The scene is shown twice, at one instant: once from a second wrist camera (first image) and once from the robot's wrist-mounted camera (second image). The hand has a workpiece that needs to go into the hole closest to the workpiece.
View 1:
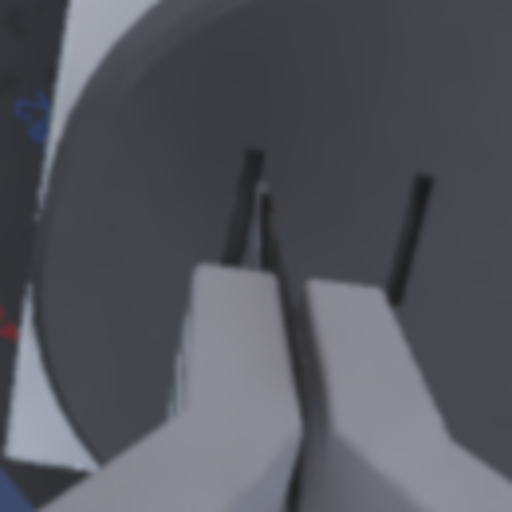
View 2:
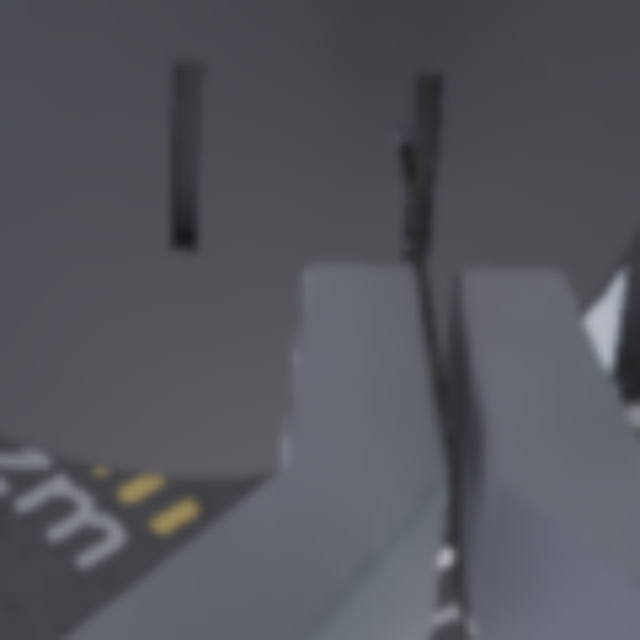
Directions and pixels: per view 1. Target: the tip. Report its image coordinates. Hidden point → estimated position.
x=259, y=250
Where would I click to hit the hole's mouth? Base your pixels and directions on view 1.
x=241, y=220
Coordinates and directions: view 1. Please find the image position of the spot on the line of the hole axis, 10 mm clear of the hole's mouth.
x=246, y=253
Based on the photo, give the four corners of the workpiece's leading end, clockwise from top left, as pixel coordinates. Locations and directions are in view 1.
x=258, y=182, x=266, y=182, x=261, y=316, x=253, y=316
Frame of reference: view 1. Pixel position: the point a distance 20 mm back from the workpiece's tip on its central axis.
x=274, y=323
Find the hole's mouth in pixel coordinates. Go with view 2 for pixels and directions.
x=423, y=169
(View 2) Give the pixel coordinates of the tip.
x=411, y=211
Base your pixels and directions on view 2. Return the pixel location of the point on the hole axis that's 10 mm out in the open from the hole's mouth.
x=431, y=216
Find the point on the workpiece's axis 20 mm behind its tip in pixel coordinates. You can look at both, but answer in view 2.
x=427, y=331
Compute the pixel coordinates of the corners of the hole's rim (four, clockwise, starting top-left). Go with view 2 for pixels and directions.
x=418, y=74, x=443, y=75, x=427, y=258, x=403, y=257
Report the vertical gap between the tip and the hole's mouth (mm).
9
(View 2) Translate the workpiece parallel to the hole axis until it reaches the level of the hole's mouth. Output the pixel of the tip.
x=404, y=169
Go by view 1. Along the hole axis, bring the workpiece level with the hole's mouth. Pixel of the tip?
x=255, y=221
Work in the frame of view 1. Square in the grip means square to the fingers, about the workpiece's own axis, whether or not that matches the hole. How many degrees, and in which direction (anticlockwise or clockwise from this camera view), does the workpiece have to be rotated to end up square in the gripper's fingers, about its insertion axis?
9°, clockwise
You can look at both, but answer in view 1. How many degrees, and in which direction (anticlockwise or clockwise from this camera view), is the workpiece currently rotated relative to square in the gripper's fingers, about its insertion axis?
9°, anticlockwise
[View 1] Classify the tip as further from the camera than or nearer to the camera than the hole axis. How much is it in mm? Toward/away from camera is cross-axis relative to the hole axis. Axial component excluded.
0 mm
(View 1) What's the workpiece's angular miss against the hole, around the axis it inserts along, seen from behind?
9 degrees counterclockwise
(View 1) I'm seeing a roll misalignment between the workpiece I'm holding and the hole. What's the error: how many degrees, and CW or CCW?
9° CCW
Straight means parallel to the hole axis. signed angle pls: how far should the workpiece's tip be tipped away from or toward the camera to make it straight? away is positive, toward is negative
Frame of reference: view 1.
-2°
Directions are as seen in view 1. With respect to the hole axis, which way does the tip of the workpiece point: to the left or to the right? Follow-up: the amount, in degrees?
1° left
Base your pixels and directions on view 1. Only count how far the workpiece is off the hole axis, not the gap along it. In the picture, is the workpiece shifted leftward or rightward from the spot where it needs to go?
It's shifted rightward.
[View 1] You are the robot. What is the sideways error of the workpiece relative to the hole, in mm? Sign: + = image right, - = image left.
+2 mm
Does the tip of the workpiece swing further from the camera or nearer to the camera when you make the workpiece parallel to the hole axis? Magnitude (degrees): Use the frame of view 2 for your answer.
2° further
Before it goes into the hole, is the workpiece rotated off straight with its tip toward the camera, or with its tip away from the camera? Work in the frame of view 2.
It's rotated with its tip toward the camera.
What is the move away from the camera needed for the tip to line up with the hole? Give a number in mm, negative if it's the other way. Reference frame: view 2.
0
